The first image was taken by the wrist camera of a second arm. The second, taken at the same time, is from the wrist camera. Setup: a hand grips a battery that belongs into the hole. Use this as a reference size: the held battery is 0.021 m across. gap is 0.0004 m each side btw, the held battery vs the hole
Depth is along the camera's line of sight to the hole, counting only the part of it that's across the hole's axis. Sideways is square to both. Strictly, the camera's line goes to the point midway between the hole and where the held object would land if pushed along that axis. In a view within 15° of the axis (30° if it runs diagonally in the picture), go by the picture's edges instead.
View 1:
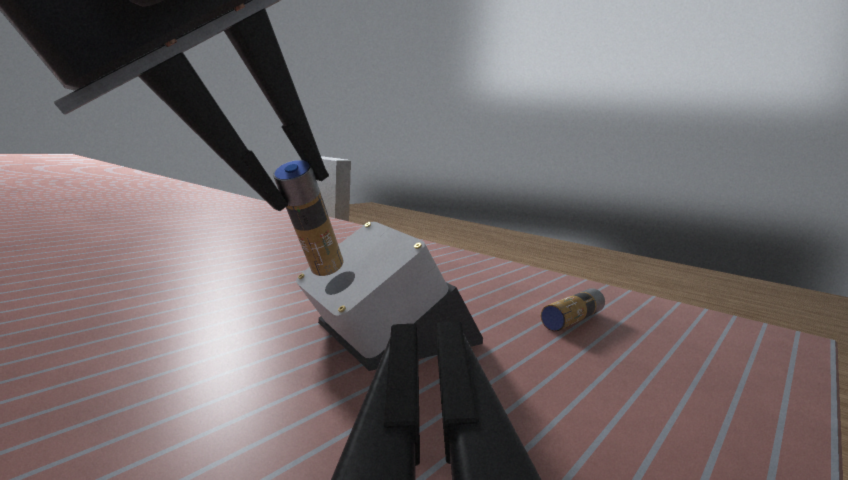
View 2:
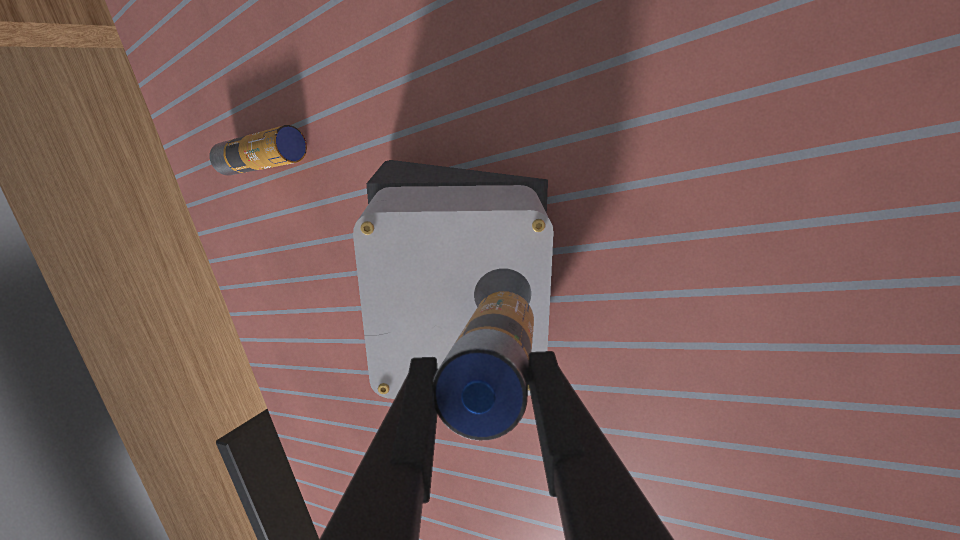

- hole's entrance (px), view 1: (340, 282)
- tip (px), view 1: (327, 264)
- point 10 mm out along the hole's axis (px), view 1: (332, 271)
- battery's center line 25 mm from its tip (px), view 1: (315, 234)
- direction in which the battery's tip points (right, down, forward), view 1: [0.15, 0.76, 0.63]
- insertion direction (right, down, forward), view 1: [0.41, 0.77, 0.49]
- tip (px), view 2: (504, 320)
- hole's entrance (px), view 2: (502, 294)
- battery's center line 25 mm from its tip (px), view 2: (497, 339)
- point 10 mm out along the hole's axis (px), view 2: (504, 307)
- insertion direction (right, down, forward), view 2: [-0.02, -0.39, 0.92]
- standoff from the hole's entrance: 1.40 cm
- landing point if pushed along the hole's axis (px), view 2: (501, 302)
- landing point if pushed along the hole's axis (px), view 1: (338, 281)

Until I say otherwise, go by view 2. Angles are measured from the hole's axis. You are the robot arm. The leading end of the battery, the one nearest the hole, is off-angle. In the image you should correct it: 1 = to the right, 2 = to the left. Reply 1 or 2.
2

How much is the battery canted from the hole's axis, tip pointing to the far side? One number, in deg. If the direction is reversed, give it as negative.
16

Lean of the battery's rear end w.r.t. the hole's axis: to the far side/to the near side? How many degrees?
16° to the near side

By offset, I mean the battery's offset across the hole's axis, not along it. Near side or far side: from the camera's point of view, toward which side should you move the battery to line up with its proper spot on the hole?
Near side

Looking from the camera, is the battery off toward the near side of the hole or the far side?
Far side
